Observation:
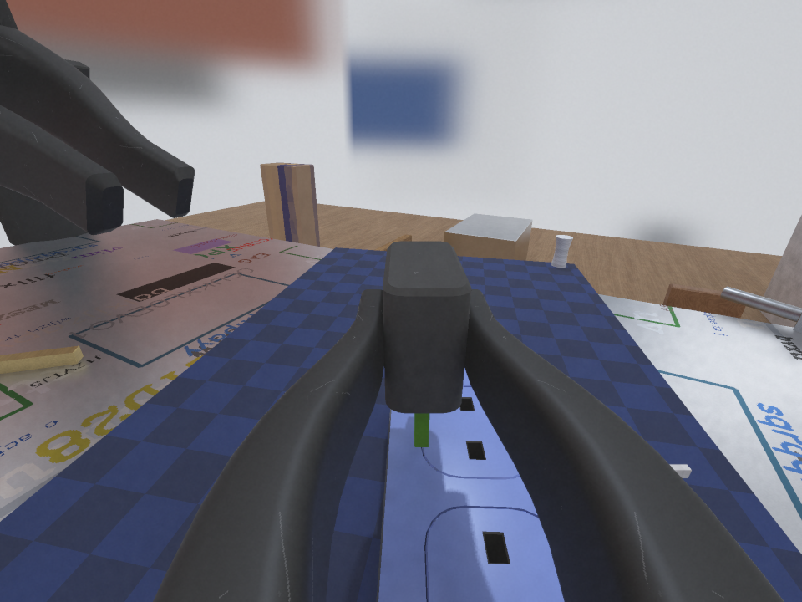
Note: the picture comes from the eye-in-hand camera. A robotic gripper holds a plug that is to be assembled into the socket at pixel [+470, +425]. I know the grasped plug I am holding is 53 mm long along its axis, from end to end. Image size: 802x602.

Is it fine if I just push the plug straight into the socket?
No. Move the plug 17.3 mm to the right and 7.7 mm away from the viewer. Then slide it straight in.
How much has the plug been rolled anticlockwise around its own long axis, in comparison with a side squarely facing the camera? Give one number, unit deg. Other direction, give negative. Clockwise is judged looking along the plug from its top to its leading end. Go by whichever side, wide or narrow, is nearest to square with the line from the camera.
4
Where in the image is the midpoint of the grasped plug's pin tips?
[419, 414]
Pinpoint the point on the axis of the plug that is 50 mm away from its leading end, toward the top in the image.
[423, 269]
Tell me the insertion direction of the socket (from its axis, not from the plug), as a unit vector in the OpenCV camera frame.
[-0.02, 0.91, 0.42]
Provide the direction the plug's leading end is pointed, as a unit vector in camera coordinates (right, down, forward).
[0.00, 0.91, 0.42]
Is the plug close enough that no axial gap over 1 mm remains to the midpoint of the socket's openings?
no
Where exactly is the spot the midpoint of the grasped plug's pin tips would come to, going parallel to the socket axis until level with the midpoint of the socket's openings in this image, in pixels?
[418, 434]
